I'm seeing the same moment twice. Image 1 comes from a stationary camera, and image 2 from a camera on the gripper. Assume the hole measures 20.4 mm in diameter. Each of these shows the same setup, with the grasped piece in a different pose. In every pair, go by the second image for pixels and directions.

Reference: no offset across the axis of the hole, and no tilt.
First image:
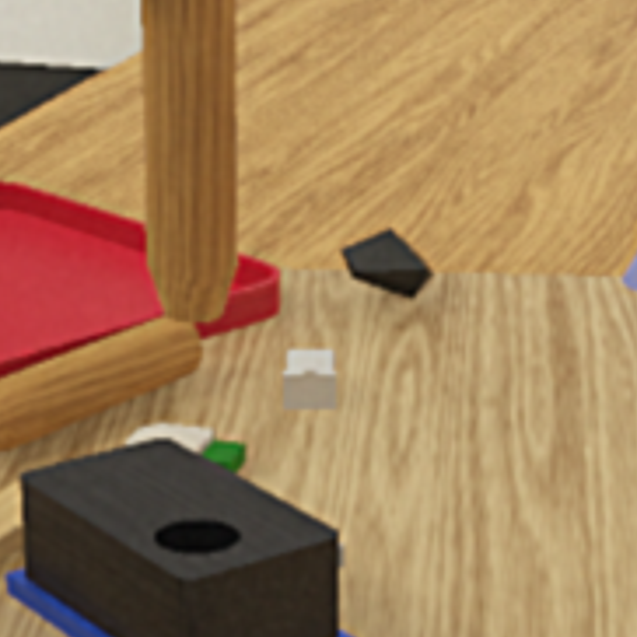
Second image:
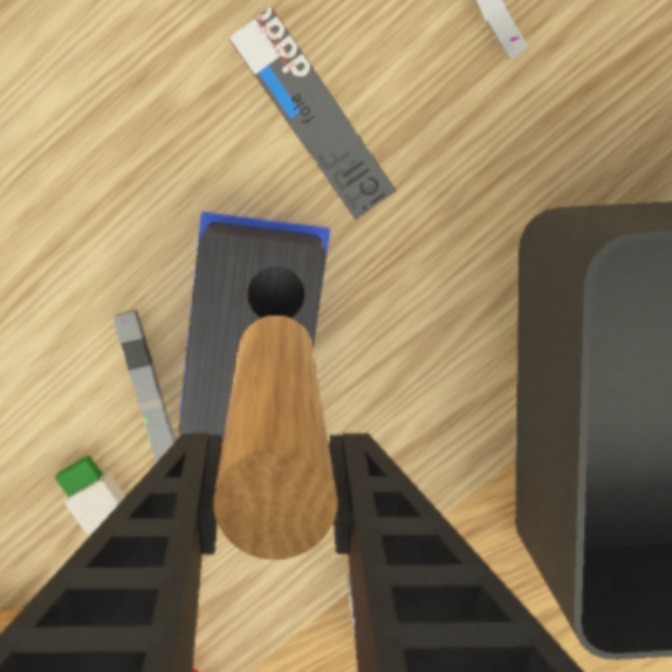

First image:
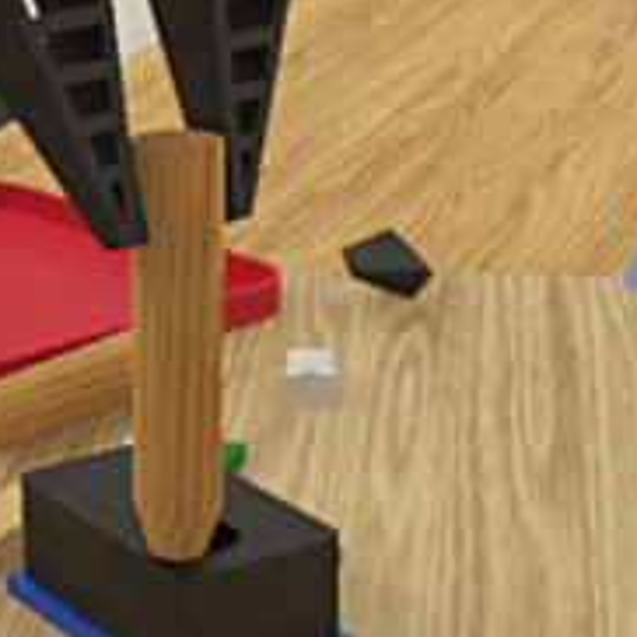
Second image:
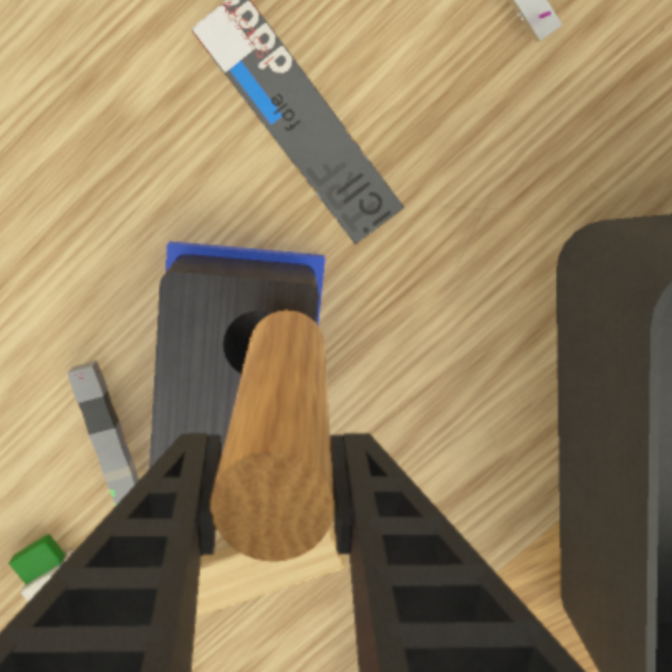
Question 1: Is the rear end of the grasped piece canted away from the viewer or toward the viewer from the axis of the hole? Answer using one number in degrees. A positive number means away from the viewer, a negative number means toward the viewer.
1.1

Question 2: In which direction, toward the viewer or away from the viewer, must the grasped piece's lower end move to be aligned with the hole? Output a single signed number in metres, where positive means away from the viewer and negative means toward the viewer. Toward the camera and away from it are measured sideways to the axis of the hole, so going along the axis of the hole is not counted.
0.0043

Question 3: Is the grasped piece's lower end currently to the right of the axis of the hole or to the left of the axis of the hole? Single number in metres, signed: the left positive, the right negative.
-0.0083
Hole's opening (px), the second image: (258, 345)
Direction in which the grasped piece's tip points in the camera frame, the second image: [0.02, -0.23, 0.97]
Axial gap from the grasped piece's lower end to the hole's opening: 0.0007 m

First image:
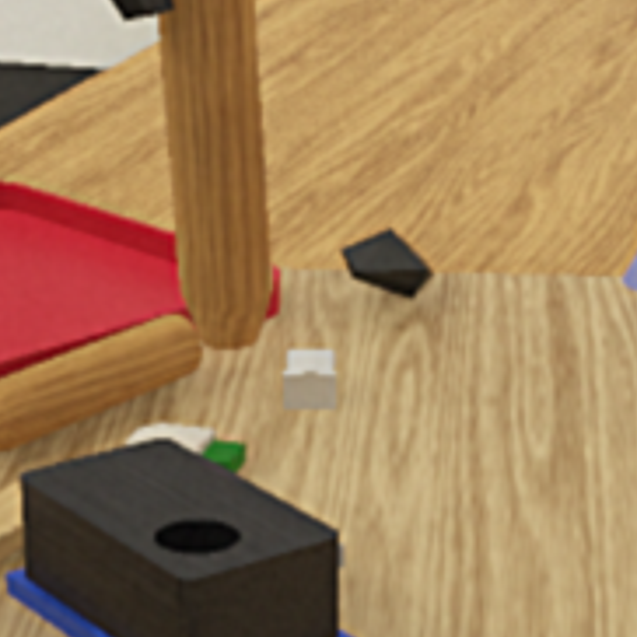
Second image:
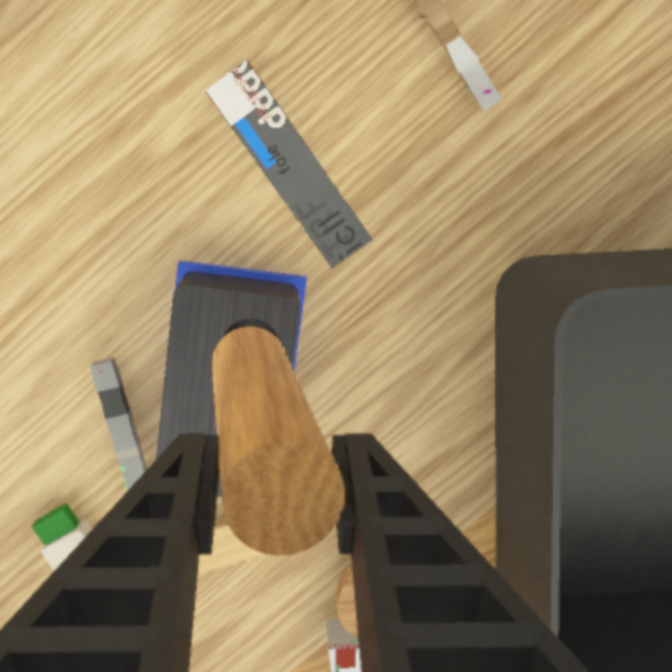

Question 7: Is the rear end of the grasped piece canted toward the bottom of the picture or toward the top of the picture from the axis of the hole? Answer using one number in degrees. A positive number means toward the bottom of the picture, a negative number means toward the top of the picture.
-1.4

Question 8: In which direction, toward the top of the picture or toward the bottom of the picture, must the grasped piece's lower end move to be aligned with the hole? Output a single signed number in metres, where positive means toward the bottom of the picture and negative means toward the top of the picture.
0.0130

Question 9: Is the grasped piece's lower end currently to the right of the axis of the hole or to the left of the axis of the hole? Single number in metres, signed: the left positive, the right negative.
-0.0007
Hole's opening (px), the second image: (250, 346)
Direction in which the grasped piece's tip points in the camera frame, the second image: [-0.13, -0.16, 0.98]
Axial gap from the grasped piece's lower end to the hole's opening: 0.0517 m

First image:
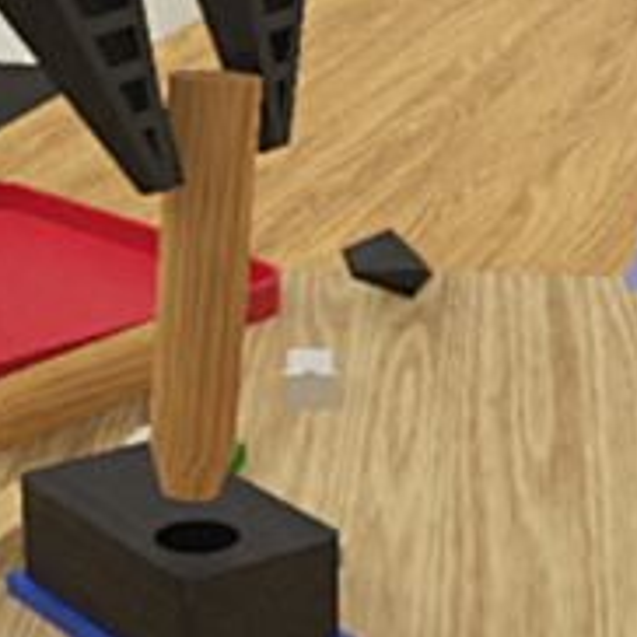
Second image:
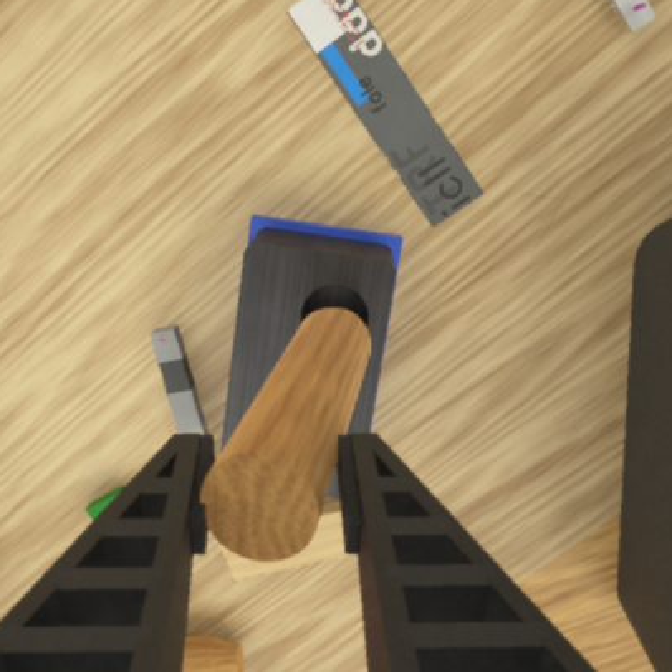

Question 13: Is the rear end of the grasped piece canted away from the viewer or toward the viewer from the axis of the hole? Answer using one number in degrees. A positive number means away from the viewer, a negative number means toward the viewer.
1.9

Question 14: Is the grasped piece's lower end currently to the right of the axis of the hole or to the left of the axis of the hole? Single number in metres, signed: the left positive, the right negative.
-0.0019
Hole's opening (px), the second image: (334, 317)
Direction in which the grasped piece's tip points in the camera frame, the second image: [0.19, -0.25, 0.95]
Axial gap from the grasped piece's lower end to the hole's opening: 0.0117 m
